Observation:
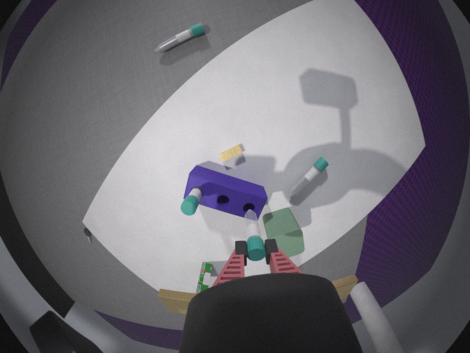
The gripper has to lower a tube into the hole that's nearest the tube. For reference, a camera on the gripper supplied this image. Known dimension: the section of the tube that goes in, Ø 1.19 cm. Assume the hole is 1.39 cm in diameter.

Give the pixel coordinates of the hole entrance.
(249, 208)
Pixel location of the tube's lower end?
(249, 210)
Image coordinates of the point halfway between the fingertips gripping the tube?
(255, 245)
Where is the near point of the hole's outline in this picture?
(248, 203)
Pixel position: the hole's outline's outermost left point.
(242, 209)
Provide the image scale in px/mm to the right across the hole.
0.9
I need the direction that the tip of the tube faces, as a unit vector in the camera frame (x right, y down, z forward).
[-0.02, -0.32, 0.95]
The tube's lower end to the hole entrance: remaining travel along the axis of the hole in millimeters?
7 mm
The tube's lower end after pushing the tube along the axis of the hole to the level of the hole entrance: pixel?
(249, 207)
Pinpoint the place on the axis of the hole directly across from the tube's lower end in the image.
(249, 211)
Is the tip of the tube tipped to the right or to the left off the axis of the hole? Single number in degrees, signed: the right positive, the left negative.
-1
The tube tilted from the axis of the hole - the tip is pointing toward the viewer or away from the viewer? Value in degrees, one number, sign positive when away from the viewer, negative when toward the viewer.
-2
